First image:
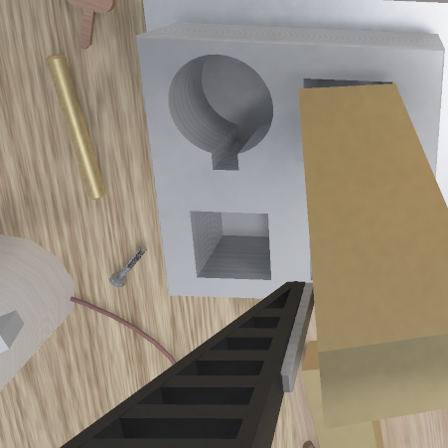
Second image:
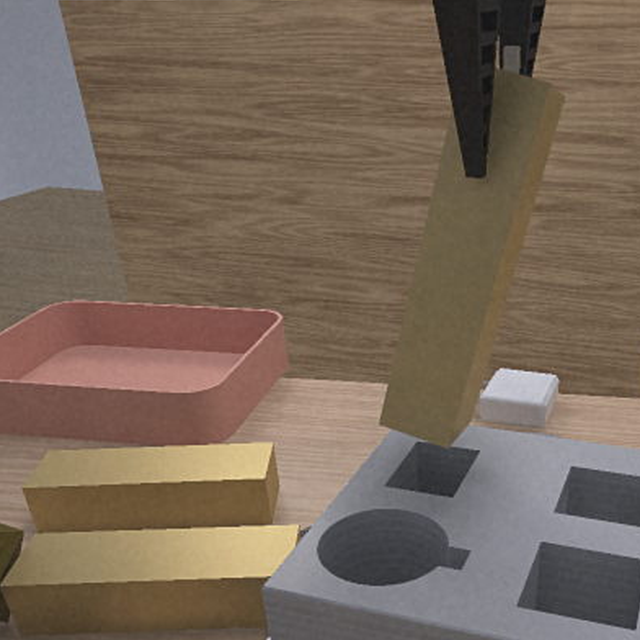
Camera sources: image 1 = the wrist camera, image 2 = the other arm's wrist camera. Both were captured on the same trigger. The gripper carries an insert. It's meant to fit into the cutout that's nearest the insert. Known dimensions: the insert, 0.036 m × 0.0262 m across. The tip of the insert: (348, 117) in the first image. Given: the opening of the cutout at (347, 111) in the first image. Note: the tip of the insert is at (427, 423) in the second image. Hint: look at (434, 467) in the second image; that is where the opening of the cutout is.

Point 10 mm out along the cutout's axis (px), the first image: (345, 118)
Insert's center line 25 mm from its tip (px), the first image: (356, 152)
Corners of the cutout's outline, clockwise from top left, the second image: (417, 441), (480, 450), (453, 497), (383, 486)
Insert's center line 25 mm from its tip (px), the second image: (444, 358)
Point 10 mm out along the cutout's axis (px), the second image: (433, 444)
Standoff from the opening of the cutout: 17.5 mm
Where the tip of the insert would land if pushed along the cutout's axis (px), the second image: (428, 464)
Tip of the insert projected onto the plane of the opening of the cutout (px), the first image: (352, 104)

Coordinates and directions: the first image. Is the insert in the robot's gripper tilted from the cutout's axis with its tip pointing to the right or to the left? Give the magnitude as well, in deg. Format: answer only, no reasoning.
Left, 14 degrees

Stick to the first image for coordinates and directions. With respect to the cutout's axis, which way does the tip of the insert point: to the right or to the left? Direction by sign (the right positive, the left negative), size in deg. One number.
-14

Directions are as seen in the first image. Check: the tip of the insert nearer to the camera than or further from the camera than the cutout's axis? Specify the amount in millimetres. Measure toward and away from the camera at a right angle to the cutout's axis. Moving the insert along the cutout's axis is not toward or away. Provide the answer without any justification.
Nearer, 3.4 mm

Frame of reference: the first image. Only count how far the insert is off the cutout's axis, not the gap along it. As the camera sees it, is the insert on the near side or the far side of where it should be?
the near side

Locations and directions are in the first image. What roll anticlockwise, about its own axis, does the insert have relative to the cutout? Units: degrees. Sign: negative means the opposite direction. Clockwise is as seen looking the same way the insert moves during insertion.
+2

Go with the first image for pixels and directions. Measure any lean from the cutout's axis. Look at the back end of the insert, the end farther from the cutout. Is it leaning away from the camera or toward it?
Away

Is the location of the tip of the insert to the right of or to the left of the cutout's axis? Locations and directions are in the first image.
Right

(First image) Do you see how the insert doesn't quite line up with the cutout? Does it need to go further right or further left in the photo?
It needs to go further left.

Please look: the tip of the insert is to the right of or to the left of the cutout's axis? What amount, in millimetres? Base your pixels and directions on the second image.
Left, 2.3 mm

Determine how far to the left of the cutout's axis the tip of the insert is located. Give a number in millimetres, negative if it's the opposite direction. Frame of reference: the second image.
+2.3
